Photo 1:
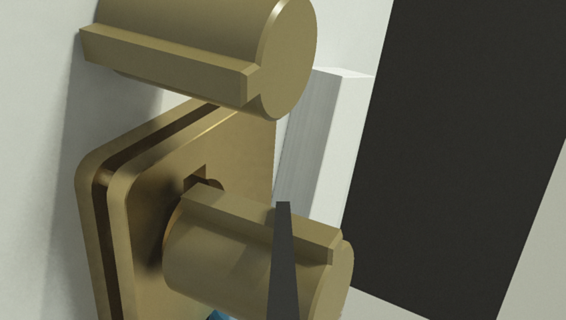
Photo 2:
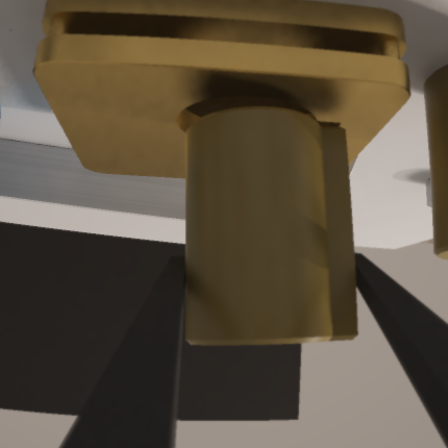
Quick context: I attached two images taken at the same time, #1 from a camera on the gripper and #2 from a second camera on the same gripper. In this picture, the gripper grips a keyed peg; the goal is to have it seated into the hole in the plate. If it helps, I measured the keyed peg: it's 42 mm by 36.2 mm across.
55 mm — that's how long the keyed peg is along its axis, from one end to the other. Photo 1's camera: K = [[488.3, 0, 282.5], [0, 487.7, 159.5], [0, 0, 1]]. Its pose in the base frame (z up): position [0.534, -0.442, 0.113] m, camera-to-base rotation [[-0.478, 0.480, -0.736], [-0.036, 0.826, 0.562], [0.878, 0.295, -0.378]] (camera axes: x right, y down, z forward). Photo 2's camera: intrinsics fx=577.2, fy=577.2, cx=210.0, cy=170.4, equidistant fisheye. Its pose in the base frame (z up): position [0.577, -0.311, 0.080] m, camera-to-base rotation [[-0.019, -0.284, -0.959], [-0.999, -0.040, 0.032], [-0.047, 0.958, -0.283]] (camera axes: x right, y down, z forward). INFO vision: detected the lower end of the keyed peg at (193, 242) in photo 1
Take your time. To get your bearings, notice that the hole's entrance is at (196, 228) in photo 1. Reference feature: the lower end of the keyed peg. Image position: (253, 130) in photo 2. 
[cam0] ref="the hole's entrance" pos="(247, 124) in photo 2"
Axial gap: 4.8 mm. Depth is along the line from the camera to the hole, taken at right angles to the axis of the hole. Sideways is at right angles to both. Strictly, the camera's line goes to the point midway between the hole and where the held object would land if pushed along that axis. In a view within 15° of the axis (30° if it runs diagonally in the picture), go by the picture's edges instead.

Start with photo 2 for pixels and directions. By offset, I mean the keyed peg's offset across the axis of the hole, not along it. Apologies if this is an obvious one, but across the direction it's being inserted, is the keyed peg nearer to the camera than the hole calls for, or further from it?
nearer
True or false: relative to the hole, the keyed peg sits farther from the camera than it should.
False
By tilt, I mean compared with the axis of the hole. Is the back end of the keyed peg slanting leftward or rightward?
It slants rightward.
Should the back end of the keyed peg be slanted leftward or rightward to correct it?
It should be slanted leftward.
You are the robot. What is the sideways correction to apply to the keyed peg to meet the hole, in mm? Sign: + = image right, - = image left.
-1.8 mm
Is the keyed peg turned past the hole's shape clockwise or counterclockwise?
counterclockwise
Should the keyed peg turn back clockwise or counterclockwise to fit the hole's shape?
clockwise
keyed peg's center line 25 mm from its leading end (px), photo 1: (252, 265)
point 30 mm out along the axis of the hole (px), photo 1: (264, 257)
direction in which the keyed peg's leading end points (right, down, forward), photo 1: [-0.88, -0.25, 0.41]
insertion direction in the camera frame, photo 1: [-0.88, -0.29, 0.38]
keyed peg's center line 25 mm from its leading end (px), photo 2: (256, 223)
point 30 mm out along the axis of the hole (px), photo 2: (243, 229)
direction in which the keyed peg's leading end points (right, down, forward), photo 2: [-0.01, -0.96, 0.28]
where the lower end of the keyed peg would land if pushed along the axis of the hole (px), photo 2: (254, 114)
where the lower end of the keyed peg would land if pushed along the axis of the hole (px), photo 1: (183, 237)
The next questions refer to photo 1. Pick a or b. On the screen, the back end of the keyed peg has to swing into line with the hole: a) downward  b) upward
a
